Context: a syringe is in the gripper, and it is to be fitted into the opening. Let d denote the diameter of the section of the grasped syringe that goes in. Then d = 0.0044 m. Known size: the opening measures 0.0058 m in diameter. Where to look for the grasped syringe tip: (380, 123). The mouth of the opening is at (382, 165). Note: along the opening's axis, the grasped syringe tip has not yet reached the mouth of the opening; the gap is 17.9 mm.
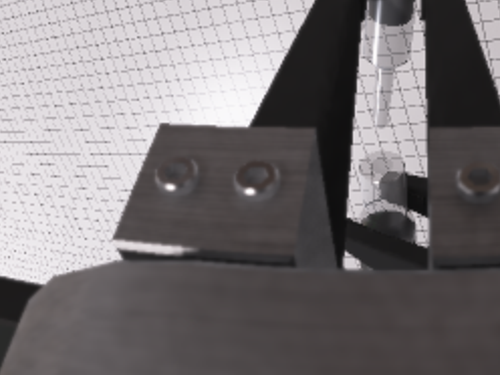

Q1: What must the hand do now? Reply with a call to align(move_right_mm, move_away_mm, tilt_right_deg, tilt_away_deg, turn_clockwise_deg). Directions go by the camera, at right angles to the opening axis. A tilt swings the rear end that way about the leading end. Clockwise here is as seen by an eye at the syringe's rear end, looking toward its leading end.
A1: align(-0.1, 3.4, -6, -2, 0)
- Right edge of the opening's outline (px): (393, 165)
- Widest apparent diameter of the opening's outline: 22 px
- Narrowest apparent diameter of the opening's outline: 16 px
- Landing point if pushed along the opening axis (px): (383, 175)
